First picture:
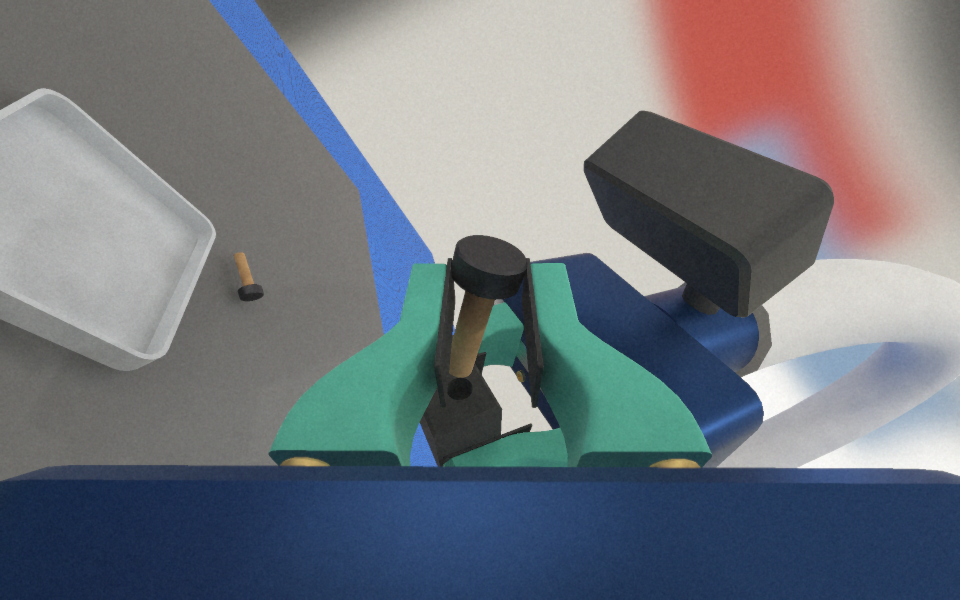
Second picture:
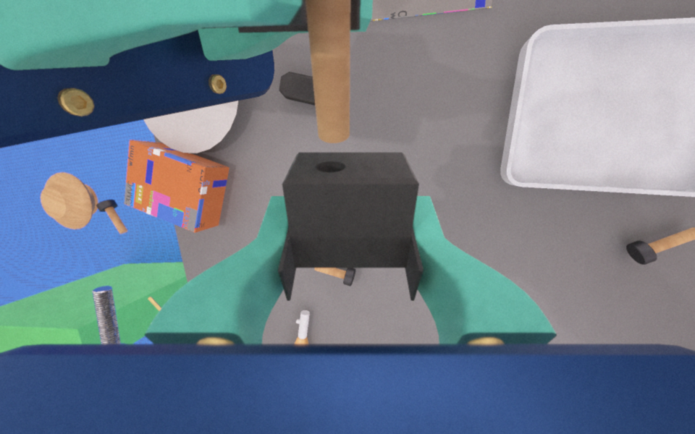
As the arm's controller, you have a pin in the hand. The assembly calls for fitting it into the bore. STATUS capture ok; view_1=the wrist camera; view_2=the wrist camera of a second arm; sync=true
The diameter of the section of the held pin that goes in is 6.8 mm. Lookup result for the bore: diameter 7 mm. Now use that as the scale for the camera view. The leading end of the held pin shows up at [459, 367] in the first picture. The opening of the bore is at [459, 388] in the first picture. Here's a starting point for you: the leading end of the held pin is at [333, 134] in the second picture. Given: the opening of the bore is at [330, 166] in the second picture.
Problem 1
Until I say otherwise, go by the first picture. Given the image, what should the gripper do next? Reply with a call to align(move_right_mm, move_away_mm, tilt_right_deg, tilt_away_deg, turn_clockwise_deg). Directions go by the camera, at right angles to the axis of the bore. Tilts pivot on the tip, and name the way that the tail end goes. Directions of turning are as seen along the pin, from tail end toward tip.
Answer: align(-0.3, -1.2, -15, -6, 0)
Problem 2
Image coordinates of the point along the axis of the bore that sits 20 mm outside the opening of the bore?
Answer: [454, 339]
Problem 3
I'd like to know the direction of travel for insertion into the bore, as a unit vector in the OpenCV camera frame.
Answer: [0.01, 0.71, 0.70]
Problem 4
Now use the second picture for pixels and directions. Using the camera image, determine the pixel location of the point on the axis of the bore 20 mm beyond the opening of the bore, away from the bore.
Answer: [326, 68]
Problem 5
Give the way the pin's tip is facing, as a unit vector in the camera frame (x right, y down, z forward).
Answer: [-0.01, 0.65, 0.76]
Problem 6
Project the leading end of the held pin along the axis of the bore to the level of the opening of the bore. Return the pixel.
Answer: [335, 167]
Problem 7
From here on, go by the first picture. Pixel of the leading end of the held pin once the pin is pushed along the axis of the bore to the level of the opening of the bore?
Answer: [460, 384]
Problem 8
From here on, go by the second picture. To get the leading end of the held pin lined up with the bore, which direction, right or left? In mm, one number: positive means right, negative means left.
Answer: -1
